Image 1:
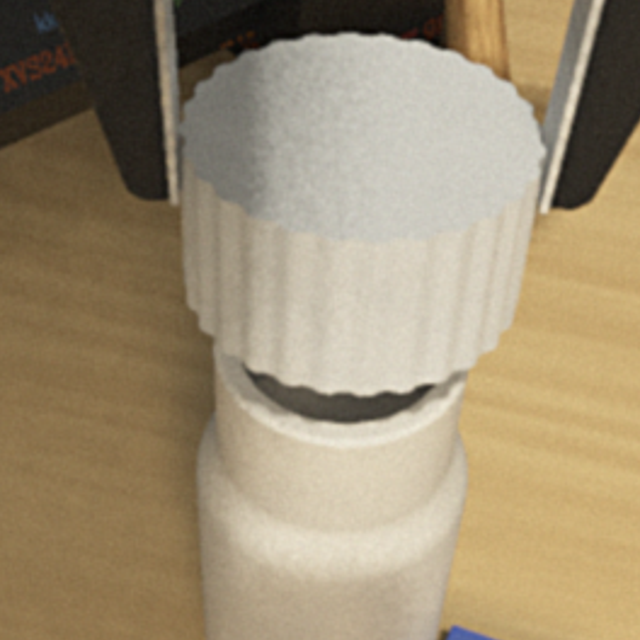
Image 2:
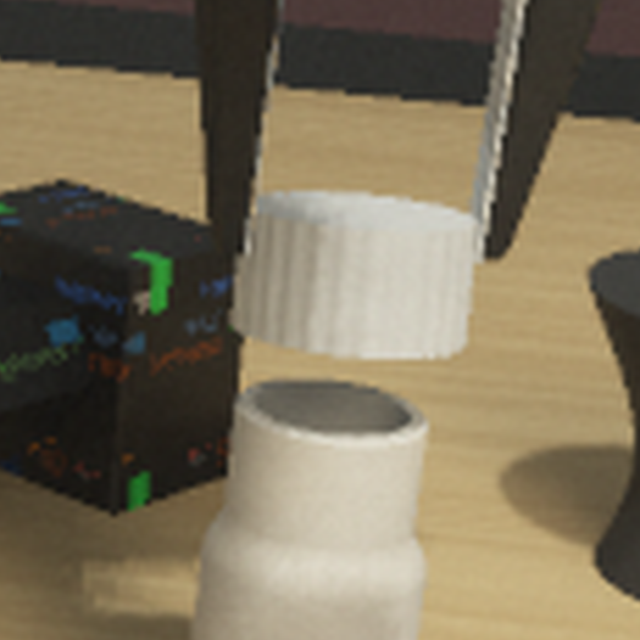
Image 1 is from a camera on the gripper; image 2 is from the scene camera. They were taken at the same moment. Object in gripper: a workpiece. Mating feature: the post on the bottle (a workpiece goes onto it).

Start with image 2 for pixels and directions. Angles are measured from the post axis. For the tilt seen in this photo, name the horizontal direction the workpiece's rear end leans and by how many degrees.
Left, 2°
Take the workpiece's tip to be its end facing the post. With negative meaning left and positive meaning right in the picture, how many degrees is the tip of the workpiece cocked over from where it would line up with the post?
2°
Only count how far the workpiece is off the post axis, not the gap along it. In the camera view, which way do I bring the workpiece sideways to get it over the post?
To the left
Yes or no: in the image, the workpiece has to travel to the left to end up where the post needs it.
Yes
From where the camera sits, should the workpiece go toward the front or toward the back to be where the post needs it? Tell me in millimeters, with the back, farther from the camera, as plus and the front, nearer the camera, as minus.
+2 mm
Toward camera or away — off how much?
2 mm toward the camera.
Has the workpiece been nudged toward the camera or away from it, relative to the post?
Toward it
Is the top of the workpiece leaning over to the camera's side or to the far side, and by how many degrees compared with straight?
To the far side, 6 degrees.
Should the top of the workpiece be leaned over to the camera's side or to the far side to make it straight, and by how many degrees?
To the camera's side, 6 degrees.
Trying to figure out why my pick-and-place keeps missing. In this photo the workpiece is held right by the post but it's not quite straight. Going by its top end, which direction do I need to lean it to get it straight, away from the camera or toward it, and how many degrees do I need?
Toward the camera, 6°
